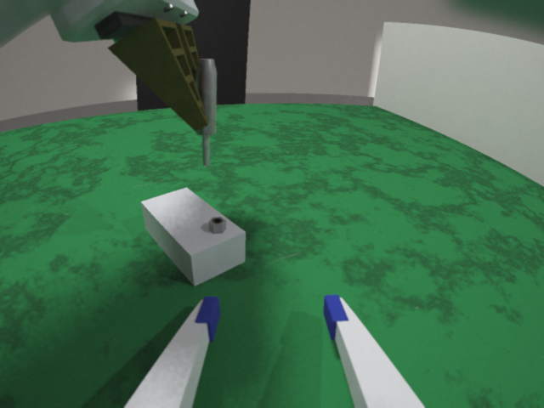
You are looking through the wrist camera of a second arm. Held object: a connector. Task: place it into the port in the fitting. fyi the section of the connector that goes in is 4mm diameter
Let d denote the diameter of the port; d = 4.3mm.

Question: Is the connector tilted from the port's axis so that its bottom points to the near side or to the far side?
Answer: near side
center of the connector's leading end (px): (206, 165)
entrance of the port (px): (217, 220)
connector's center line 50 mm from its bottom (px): (206, 70)
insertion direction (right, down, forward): [-0.07, 0.87, 0.48]
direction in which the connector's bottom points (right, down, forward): [-0.06, 0.89, 0.45]
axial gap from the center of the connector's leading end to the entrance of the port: 34.7 mm
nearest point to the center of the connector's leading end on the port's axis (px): (216, 165)
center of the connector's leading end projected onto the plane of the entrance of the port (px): (208, 220)
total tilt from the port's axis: 2.4 degrees
